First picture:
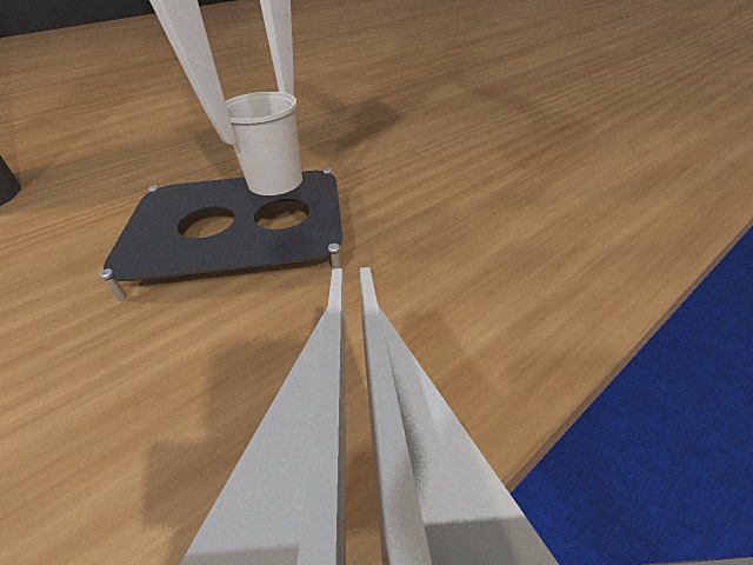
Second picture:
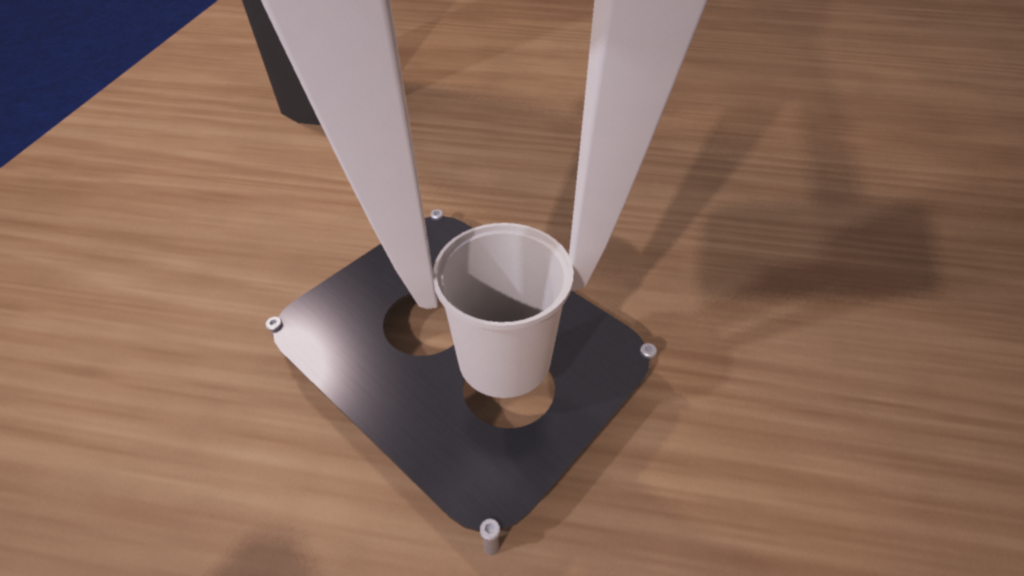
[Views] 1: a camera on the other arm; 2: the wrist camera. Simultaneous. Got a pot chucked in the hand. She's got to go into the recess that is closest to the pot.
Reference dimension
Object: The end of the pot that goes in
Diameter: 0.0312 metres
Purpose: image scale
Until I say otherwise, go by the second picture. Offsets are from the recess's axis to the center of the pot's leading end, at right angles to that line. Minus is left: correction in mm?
1.4 mm

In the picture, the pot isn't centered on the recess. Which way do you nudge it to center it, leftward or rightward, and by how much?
Rightward, 1.4 mm

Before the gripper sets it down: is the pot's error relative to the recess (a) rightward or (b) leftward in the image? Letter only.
b

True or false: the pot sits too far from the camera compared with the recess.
False
